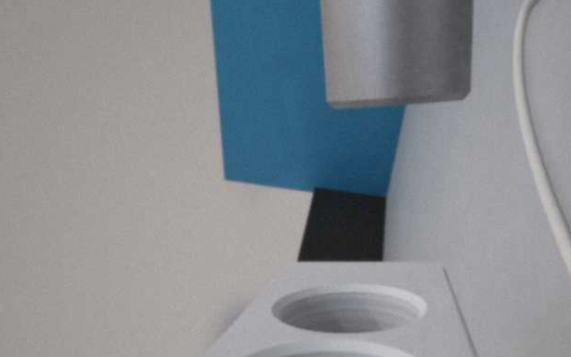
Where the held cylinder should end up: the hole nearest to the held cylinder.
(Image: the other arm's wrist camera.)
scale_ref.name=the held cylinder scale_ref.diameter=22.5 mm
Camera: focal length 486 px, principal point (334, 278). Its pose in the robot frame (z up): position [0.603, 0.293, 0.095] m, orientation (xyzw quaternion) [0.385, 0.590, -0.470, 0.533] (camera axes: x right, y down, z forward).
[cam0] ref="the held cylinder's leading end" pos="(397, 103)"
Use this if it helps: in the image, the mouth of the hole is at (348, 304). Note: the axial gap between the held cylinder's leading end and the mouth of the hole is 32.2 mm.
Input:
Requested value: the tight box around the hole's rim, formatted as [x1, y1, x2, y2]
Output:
[279, 285, 418, 330]

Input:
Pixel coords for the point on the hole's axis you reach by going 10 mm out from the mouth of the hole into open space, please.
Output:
(347, 246)

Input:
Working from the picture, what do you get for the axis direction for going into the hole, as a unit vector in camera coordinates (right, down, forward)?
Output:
[0.03, 0.96, 0.26]

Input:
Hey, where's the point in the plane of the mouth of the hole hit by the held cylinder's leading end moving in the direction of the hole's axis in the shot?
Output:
(396, 296)

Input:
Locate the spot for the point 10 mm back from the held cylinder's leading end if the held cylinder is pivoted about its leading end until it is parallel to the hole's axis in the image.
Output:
(398, 35)

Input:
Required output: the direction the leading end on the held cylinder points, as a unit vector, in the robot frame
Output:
[0.98, -0.09, -0.20]

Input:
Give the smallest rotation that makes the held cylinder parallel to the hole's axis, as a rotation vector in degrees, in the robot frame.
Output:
[1, -2, 5]

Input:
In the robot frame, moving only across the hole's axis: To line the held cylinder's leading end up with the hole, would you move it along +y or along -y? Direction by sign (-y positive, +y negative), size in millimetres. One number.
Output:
-4.3

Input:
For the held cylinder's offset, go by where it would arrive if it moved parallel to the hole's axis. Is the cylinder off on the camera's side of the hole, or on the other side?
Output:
the other side

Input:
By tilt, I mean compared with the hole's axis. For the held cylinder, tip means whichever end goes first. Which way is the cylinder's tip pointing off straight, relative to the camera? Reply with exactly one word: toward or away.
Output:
away

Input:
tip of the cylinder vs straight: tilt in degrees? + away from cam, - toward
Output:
+5°

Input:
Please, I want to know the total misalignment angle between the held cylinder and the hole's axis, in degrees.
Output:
6
